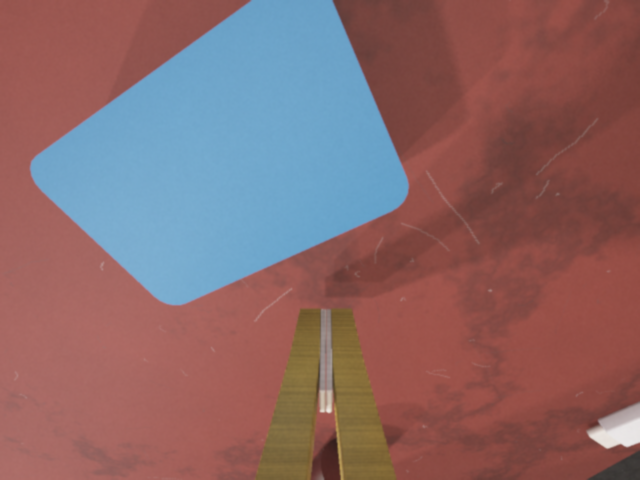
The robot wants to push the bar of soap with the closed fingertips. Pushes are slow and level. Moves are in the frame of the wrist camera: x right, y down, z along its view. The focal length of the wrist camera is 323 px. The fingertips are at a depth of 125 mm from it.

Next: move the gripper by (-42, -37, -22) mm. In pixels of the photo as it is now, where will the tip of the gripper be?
(193, 220)

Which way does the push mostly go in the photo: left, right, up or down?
left

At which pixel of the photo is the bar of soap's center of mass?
(232, 168)

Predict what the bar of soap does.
It slides, and turns clockwise by about 30° (seen from above).

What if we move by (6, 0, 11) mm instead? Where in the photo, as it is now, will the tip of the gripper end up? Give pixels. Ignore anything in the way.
(340, 312)

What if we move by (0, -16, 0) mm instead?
(326, 277)

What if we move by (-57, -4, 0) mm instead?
(178, 308)
